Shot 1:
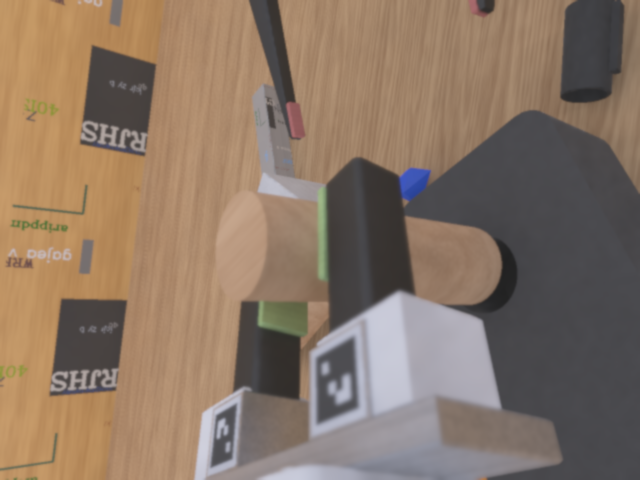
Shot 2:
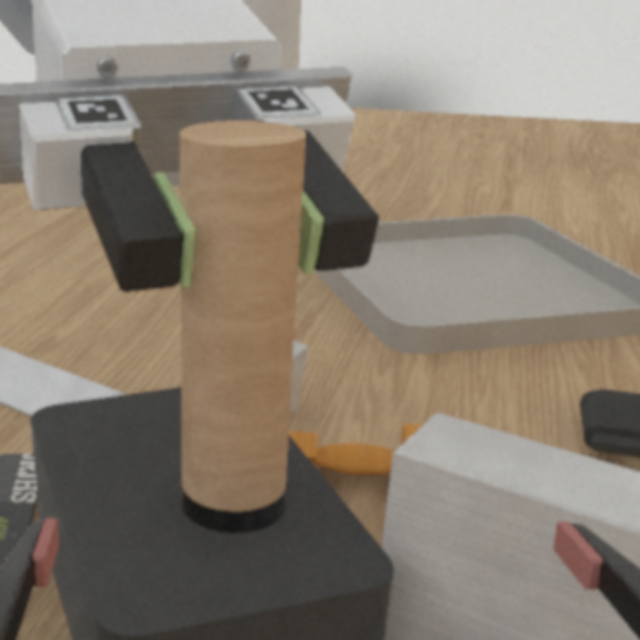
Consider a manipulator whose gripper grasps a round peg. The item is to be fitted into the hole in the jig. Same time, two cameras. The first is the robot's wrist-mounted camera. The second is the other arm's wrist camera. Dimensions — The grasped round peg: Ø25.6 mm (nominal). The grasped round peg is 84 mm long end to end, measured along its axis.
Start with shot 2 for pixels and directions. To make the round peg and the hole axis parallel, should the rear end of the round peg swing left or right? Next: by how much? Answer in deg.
0°

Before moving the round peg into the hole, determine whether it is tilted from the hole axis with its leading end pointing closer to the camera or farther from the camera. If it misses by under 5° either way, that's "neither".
neither

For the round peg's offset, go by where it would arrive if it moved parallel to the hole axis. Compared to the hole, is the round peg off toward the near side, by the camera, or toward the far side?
Toward the near side, 2.3 mm.

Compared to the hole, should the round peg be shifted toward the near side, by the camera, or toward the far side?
Toward the far side, 2.3 mm.
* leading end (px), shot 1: [467, 265]
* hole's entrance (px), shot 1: [481, 274]
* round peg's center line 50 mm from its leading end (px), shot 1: [350, 255]
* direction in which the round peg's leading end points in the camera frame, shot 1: [0.81, 0.09, 0.58]
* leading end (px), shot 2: [233, 482]
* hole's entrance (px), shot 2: [233, 503]
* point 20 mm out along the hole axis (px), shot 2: [235, 434]
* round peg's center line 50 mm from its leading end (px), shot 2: [238, 290]
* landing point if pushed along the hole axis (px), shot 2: [233, 508]
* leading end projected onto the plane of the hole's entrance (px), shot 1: [481, 267]
